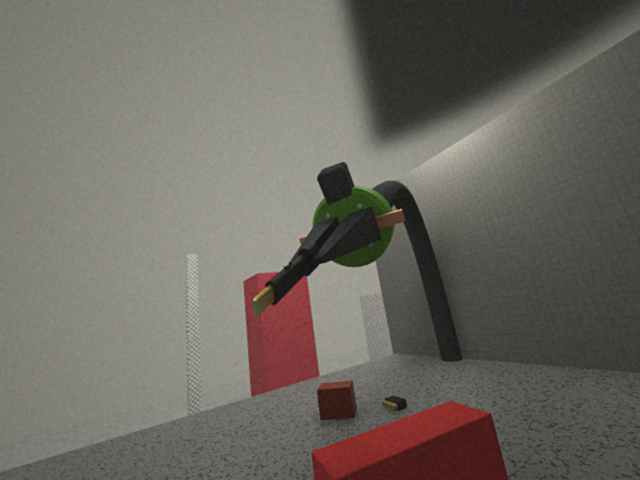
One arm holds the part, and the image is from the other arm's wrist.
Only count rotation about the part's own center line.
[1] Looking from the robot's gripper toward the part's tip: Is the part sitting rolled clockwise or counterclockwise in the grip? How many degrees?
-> Counterclockwise, 17 degrees
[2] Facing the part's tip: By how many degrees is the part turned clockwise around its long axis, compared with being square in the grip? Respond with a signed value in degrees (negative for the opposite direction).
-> 17
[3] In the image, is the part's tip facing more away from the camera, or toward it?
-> Toward
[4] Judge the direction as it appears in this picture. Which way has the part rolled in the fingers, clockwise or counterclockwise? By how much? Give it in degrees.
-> Clockwise, 17 degrees
